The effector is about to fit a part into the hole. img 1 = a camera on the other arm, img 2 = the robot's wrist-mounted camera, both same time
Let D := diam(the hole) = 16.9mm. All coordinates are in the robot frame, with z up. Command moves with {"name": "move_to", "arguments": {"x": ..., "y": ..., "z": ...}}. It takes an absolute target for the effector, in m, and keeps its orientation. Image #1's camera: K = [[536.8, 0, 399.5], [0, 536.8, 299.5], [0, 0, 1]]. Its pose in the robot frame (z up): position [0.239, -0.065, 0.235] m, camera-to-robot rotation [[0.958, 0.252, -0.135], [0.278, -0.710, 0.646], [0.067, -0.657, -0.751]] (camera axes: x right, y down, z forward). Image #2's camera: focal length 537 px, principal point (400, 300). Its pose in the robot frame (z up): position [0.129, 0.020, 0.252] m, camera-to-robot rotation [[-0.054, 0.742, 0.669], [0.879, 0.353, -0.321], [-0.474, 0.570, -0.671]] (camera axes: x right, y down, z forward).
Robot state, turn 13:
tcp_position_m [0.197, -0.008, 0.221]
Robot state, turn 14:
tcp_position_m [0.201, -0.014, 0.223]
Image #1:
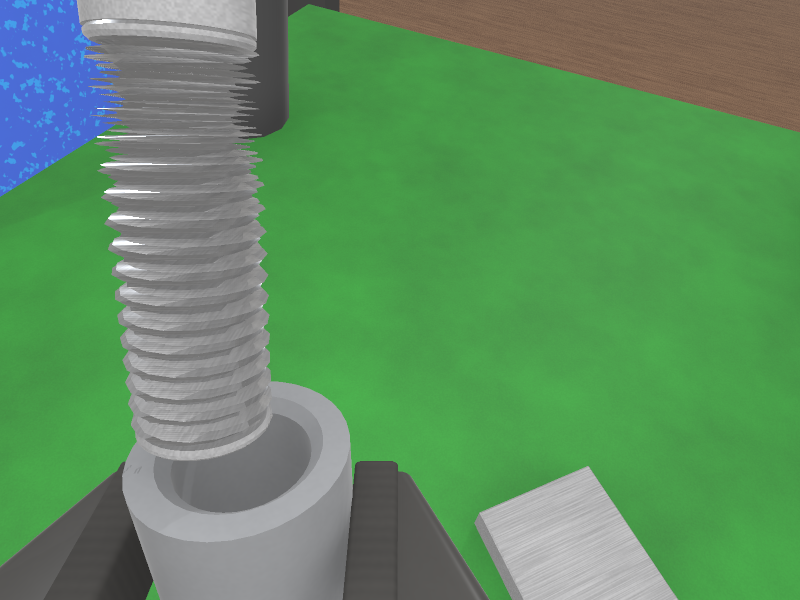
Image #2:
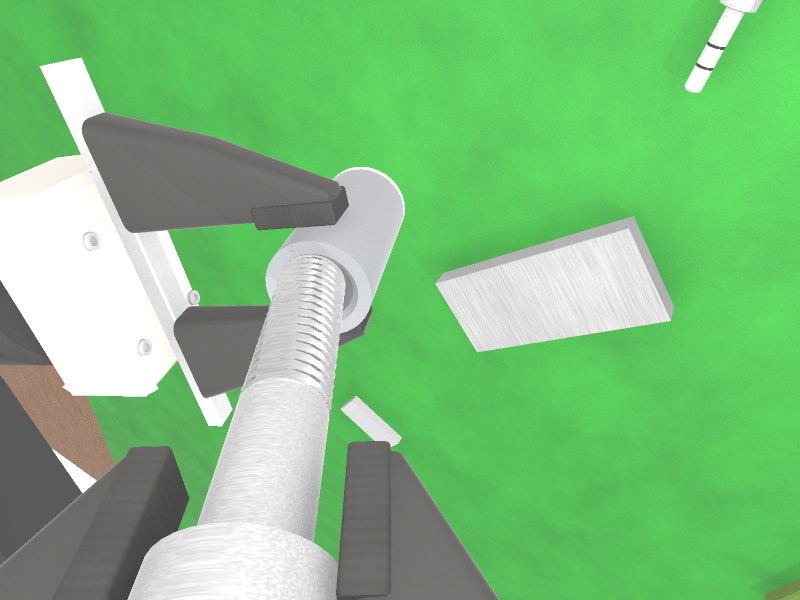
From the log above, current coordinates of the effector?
[0.201, -0.014, 0.223]

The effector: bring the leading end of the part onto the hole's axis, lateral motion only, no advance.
{"name": "move_to", "arguments": {"x": 0.205, "y": -0.013, "z": 0.223}}

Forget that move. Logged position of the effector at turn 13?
[0.197, -0.008, 0.221]

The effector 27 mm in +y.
{"name": "move_to", "arguments": {"x": 0.201, "y": 0.013, "z": 0.223}}
